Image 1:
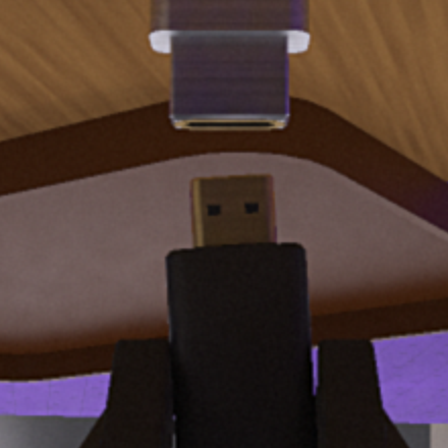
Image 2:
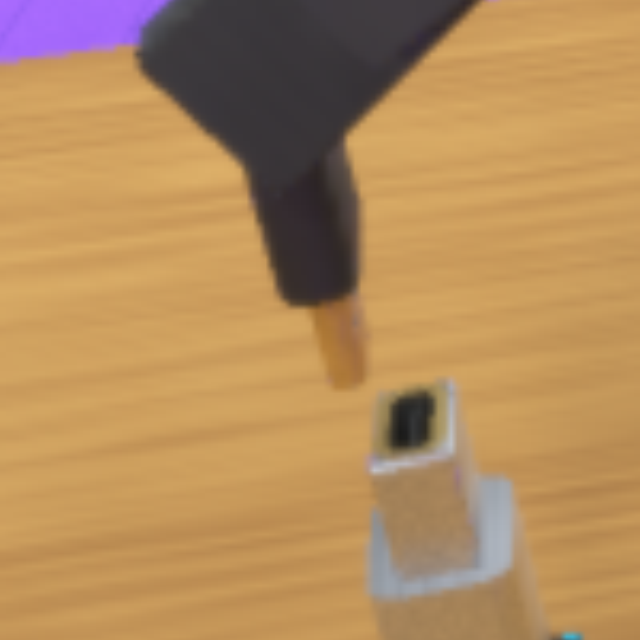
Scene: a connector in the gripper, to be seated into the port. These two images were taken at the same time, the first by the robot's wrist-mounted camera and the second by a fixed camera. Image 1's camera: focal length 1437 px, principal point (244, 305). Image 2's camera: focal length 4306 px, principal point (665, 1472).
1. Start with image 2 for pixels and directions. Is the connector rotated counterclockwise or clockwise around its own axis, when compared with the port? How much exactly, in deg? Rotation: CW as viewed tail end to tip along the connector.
0 deg

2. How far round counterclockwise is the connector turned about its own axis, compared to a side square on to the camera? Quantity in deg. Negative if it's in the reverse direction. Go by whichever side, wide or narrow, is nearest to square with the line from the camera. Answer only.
-8

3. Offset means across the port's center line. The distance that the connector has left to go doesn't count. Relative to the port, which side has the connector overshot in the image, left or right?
Left

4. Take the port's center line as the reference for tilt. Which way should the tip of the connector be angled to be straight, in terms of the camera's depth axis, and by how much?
Toward the camera, 3°

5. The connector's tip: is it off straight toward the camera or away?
Away, by 3°.
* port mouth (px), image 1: (229, 124)
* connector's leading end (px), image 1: (231, 176)
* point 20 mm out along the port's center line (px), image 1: (229, 331)
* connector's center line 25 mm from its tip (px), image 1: (245, 432)
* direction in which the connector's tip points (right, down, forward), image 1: [-0.06, -1.00, 0.06]
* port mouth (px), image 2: (411, 421)
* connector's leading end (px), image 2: (350, 361)
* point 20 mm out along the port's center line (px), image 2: (332, 115)
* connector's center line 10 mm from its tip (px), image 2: (310, 212)
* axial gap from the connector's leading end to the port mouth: 5 mm
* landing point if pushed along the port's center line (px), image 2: (369, 431)
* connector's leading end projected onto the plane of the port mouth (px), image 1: (231, 129)

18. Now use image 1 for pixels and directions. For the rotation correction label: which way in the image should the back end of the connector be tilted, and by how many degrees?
Left, 3°

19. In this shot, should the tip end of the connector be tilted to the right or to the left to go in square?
It should be tilted to the right.
